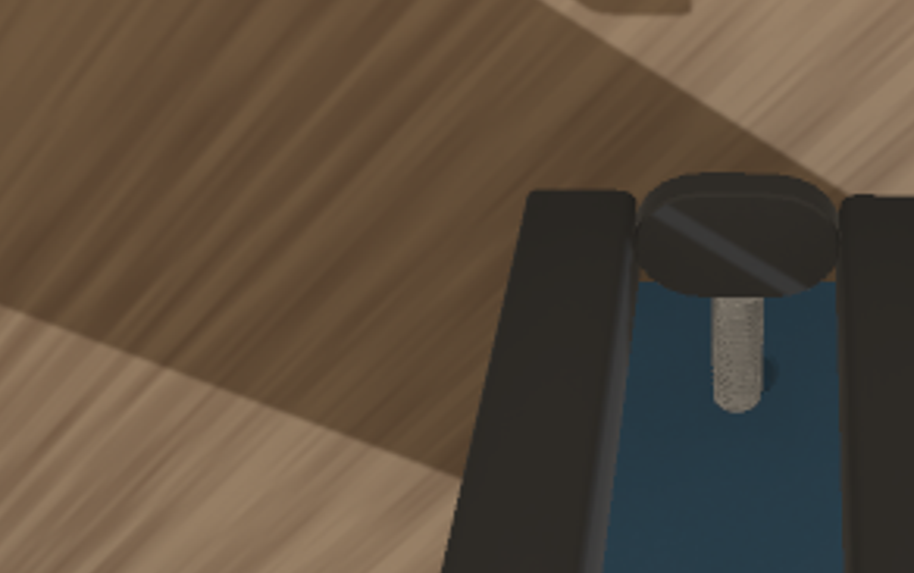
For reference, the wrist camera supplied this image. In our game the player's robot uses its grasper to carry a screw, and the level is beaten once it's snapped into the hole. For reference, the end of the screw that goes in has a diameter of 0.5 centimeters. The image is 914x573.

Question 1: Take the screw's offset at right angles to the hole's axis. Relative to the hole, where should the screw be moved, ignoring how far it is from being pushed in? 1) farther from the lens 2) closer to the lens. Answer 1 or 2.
1
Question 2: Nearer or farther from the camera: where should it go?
farther
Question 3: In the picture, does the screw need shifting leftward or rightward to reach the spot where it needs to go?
It needs shifting rightward.
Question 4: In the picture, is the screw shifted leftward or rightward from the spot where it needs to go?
It's shifted leftward.
